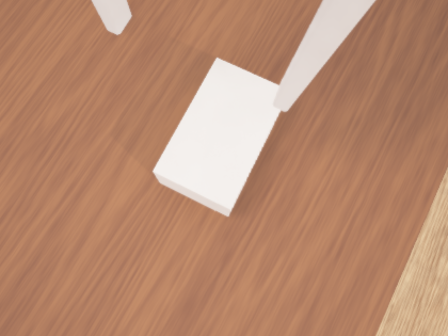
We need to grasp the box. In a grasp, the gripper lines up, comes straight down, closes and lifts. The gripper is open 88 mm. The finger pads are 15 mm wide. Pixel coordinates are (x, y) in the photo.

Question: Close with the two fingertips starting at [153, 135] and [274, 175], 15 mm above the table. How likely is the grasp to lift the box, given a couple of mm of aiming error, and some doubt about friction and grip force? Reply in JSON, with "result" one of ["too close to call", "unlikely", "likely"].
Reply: {"result": "likely"}
